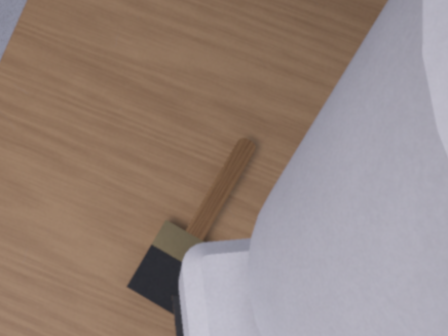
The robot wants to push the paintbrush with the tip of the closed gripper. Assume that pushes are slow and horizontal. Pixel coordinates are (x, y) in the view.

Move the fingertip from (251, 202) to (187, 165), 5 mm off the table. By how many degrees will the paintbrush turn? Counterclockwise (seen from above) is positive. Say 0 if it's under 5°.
31
